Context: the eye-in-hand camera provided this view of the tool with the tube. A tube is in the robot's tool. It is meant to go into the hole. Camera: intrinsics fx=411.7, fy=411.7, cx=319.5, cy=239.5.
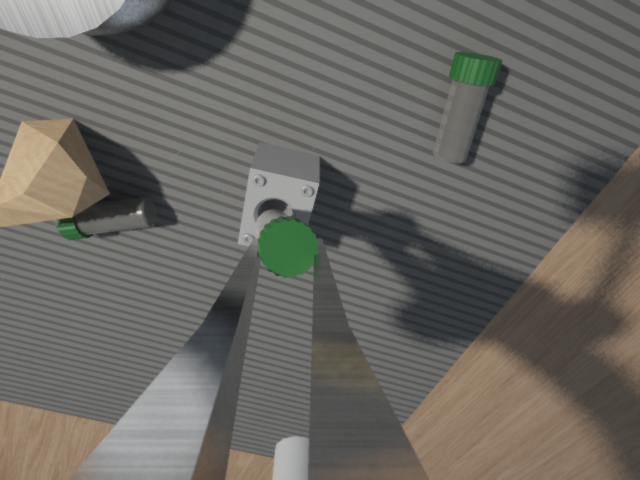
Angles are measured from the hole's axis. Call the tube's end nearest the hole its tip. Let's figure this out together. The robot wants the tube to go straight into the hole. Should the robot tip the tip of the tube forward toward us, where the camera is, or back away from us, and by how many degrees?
Forward toward us, 24 degrees.

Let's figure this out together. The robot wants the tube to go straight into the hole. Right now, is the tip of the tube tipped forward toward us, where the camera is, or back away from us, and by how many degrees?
Back away from us, 24 degrees.

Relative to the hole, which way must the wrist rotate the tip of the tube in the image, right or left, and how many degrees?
Right, 8 degrees

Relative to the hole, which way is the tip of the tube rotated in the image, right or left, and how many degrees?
Left, 8 degrees

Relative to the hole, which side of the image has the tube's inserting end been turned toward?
Left

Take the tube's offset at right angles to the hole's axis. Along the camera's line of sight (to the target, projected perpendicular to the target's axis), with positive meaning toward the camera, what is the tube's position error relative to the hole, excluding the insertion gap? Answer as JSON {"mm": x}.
{"mm": 2}

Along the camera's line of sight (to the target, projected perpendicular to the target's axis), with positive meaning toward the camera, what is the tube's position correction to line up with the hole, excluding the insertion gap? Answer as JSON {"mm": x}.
{"mm": -2}

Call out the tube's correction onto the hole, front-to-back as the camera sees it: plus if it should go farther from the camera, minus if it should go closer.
+2 mm
